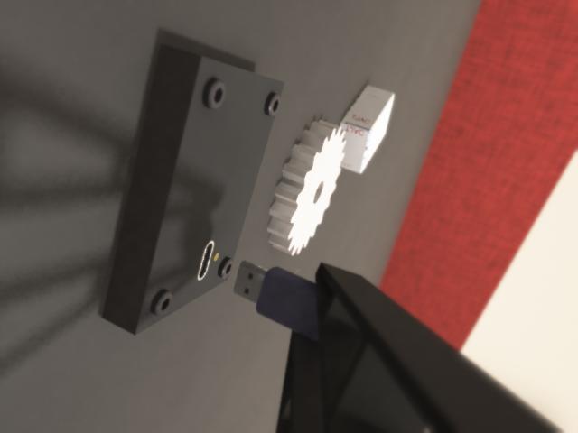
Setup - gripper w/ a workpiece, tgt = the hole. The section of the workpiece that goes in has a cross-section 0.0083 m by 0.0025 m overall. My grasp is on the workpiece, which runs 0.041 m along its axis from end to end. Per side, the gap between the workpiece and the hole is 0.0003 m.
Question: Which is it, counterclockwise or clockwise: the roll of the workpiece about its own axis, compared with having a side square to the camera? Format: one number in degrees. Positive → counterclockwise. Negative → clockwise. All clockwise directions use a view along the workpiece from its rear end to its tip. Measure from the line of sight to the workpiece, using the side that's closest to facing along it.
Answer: 27

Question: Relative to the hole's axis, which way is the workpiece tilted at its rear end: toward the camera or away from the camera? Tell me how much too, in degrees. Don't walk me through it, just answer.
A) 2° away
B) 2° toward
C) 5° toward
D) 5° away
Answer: C

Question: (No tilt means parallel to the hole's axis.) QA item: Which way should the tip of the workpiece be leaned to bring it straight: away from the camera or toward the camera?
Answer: The tip should be leaned 5° toward the camera.

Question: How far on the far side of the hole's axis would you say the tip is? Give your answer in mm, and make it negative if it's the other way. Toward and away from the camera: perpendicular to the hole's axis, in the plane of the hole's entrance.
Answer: -0.2

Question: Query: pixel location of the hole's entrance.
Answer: [205, 260]

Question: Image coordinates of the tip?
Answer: [239, 276]

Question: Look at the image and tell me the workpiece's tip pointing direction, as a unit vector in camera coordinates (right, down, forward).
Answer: [-0.87, -0.34, 0.35]

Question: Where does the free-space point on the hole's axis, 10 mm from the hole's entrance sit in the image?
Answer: [243, 277]

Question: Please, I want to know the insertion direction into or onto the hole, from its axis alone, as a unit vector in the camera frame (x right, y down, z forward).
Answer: [-0.89, -0.36, 0.27]

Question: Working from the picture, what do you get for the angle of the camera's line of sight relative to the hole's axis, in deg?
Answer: 67°

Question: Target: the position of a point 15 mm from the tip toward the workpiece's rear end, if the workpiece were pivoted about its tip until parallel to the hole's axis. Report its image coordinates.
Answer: [299, 303]

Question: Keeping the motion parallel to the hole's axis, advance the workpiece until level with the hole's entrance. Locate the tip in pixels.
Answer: [205, 261]
